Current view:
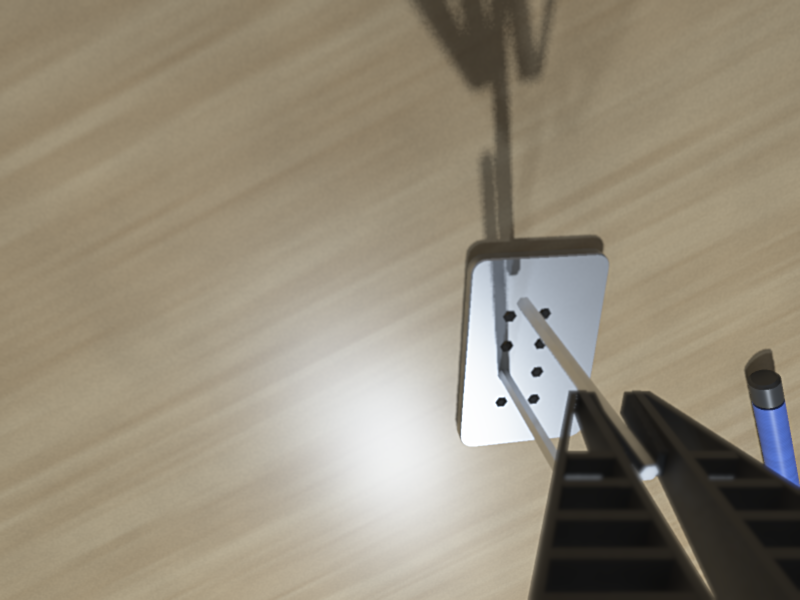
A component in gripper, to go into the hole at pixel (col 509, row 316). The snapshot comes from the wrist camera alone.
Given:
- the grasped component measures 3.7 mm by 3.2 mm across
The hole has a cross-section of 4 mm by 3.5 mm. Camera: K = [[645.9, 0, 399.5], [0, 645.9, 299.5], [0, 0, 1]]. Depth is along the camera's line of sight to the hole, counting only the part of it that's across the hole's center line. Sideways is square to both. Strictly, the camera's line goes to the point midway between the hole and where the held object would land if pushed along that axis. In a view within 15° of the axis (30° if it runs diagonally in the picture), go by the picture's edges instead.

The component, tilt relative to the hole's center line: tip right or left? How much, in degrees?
right, 1°
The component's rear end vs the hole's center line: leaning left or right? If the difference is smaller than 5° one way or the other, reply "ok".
ok
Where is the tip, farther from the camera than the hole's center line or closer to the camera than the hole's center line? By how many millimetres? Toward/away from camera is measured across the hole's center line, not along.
closer, 5.4 mm
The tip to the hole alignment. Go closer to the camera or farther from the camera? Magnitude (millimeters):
farther, 5.4 mm
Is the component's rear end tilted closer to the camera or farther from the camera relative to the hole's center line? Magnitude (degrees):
farther, 1°
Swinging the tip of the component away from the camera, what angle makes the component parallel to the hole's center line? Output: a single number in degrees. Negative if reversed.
+1
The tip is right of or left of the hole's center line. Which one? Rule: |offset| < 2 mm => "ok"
right
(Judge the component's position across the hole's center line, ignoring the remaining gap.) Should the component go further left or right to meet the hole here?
left
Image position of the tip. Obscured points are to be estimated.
(523, 302)
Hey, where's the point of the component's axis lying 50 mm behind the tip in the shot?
(614, 426)
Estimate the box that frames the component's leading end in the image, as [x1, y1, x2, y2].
[516, 296, 529, 308]
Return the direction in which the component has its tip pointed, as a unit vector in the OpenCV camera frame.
[-0.17, -0.45, 0.88]
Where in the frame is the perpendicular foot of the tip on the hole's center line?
(518, 328)
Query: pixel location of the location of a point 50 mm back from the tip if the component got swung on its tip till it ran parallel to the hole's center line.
(615, 420)
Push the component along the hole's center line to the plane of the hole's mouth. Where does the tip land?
(514, 291)
